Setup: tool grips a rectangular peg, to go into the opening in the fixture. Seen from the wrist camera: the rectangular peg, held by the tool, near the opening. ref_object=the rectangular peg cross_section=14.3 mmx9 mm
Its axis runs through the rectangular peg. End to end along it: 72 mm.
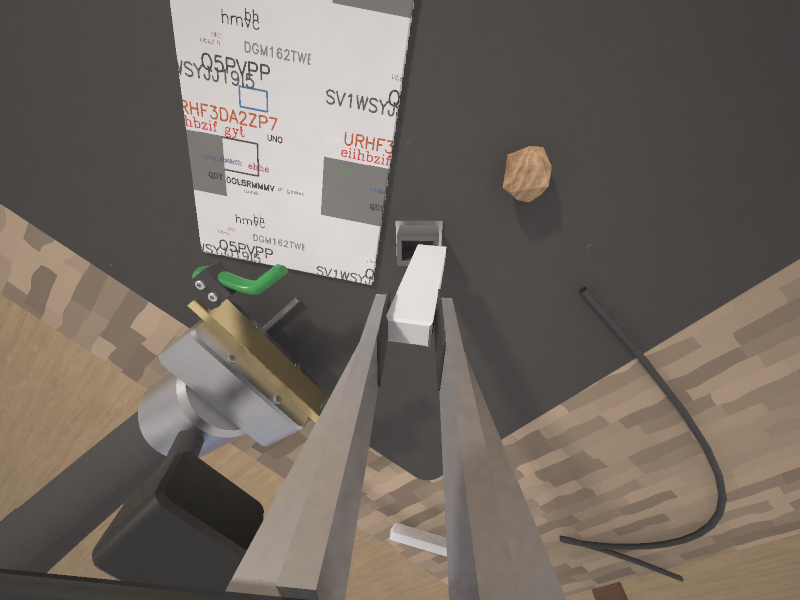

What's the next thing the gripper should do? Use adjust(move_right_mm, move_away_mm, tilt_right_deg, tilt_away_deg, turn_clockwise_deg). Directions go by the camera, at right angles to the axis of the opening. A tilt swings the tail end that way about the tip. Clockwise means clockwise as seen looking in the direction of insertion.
adjust(-7.2, 0.2, 6, 2, -3)
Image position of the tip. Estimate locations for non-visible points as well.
(431, 253)
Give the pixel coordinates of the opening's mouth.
(417, 251)
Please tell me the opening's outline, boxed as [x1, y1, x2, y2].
[401, 241, 433, 261]
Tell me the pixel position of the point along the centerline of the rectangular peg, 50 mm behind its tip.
(417, 299)
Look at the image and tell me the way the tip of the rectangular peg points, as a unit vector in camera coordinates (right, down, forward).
[0.19, -0.47, 0.86]
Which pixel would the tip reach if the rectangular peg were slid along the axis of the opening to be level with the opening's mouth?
(431, 251)
